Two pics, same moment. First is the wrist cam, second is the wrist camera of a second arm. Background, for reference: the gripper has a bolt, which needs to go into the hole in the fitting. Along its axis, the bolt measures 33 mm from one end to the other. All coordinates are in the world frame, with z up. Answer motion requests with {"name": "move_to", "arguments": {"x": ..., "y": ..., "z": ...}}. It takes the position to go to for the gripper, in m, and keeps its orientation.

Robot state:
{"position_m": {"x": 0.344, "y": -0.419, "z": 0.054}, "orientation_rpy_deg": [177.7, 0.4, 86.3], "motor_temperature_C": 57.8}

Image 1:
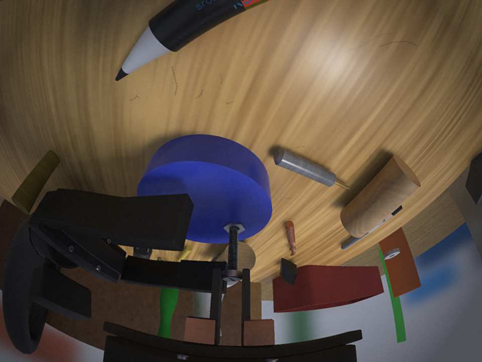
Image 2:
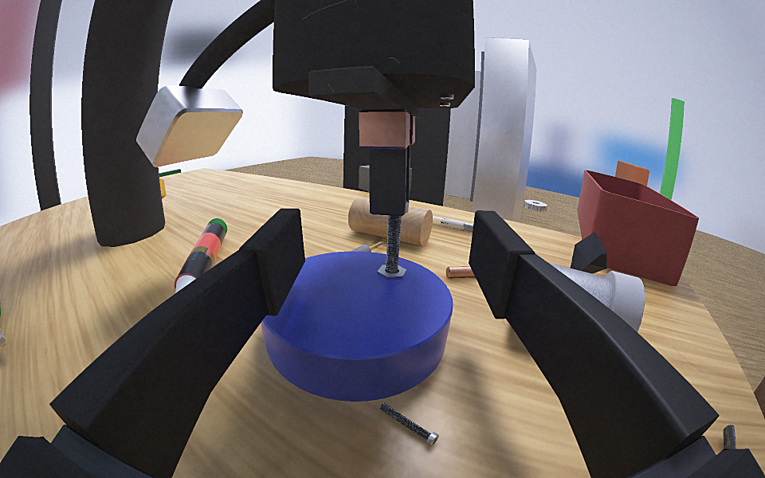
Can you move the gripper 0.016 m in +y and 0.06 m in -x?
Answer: {"name": "move_to", "arguments": {"x": 0.284, "y": -0.403, "z": 0.054}}
